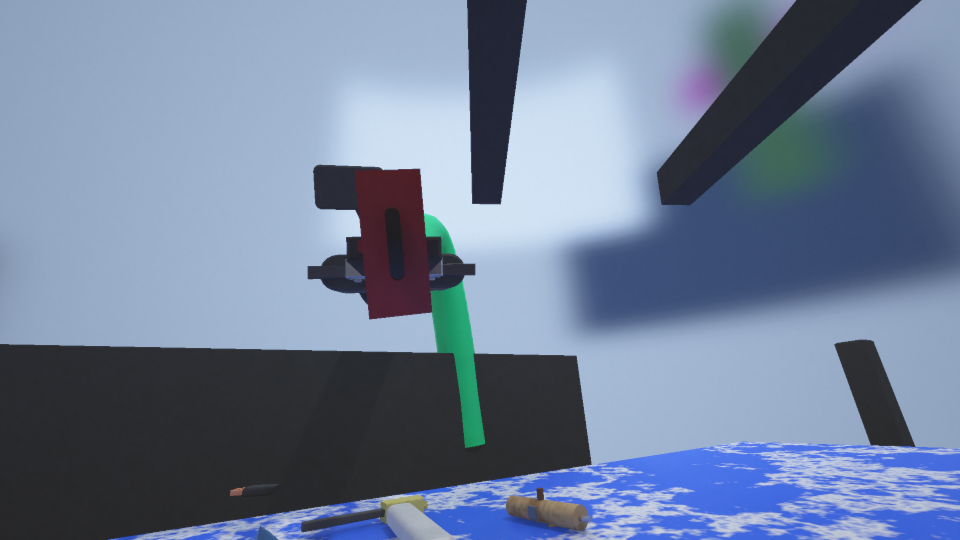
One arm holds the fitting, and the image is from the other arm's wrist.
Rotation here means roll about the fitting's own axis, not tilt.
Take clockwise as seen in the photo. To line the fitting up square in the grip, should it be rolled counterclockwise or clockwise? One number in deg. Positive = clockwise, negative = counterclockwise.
+3.9
